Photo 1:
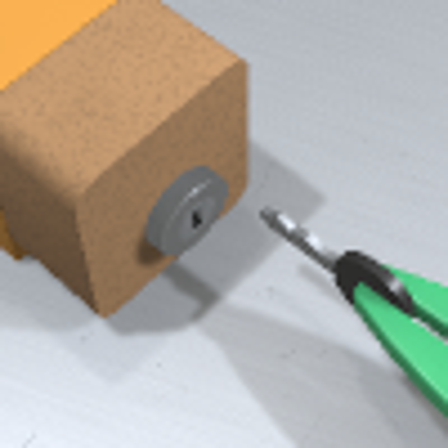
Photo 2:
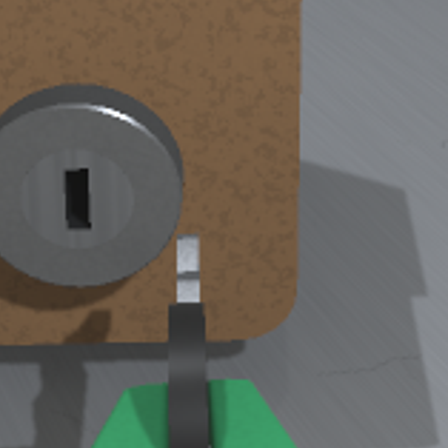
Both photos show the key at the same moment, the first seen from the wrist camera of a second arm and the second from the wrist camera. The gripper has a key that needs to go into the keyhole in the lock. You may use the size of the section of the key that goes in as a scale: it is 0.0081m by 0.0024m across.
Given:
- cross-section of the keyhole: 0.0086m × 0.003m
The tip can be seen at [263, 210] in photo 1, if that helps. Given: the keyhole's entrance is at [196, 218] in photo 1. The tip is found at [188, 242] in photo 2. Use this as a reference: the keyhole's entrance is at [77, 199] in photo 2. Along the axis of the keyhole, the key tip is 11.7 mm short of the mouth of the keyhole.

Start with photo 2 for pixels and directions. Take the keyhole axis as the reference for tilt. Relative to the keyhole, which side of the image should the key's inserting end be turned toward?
Right
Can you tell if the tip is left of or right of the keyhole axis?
right
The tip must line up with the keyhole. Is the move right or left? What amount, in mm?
left, 14.0 mm
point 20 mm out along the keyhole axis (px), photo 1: [250, 262]
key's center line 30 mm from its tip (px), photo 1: [349, 273]
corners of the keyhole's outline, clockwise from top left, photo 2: [63, 169], [88, 168], [90, 229], [66, 229]
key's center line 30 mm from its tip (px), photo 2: [189, 387]
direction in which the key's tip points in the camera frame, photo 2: [-0.14, -0.40, 0.91]
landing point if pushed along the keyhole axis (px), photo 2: [190, 196]
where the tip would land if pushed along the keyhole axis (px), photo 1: [232, 186]
